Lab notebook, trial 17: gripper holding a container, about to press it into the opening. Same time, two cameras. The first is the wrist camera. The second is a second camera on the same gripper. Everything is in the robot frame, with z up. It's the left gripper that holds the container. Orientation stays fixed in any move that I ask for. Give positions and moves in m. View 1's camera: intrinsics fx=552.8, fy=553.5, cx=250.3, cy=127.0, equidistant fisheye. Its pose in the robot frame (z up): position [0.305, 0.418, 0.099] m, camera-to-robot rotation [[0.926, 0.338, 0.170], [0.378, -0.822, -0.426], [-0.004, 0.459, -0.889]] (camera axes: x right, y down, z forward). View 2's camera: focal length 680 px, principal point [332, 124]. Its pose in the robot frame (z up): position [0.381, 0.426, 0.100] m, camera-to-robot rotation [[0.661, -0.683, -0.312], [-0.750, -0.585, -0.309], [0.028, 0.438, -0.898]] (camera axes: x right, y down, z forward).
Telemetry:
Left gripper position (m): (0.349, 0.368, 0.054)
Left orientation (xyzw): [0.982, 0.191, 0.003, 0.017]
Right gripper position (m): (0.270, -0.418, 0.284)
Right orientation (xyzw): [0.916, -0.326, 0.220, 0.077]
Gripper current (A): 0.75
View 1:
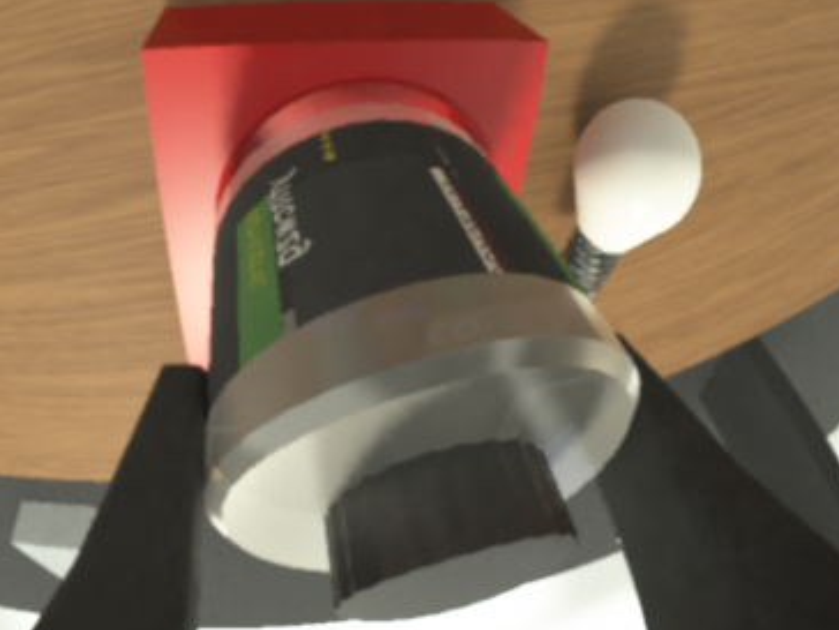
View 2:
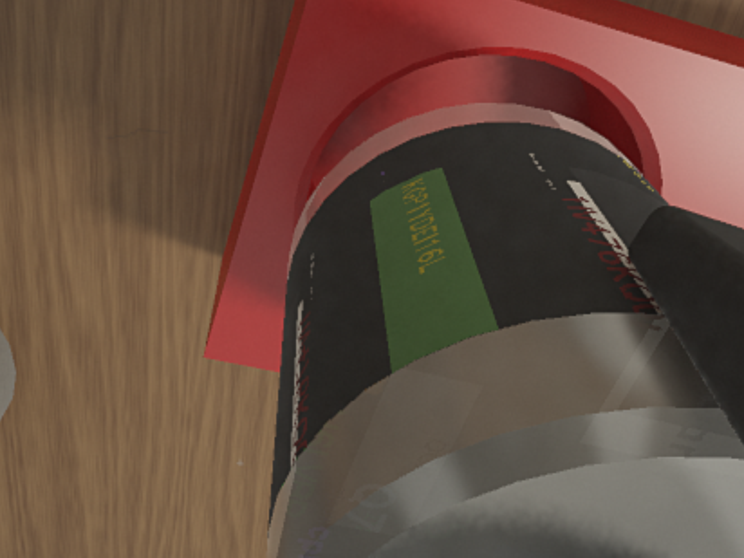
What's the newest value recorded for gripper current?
0.75 A
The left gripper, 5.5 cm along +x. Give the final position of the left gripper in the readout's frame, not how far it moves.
(0.404, 0.368, 0.054)
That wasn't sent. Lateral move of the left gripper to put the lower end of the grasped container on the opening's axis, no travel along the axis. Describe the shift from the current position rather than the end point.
(0.003, -0.002, 0.000)
